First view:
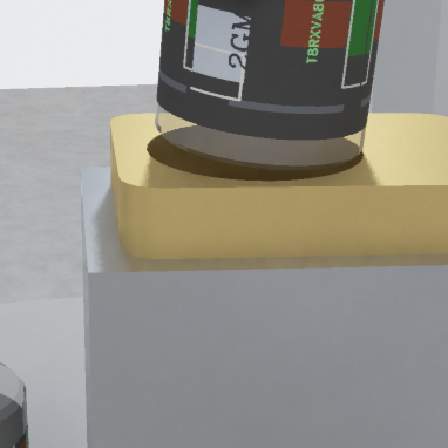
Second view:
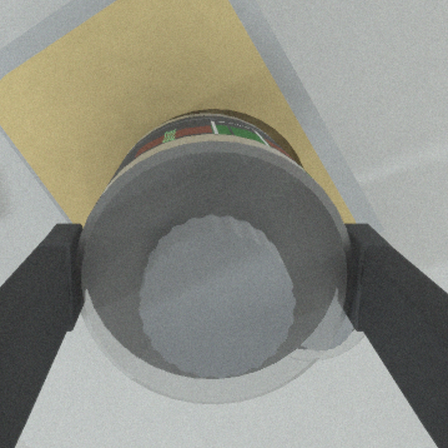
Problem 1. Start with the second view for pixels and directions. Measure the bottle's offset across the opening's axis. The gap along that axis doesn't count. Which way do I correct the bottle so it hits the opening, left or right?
right
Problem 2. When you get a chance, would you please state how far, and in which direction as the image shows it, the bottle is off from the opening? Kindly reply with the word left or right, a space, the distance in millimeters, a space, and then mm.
left 2.6 mm
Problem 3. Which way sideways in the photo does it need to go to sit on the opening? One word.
right
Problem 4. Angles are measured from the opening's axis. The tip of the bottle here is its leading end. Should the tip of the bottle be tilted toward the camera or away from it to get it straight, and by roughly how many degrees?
Toward the camera, 5°
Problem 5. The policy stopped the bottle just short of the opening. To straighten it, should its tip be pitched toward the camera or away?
Its tip should be pitched toward the camera.
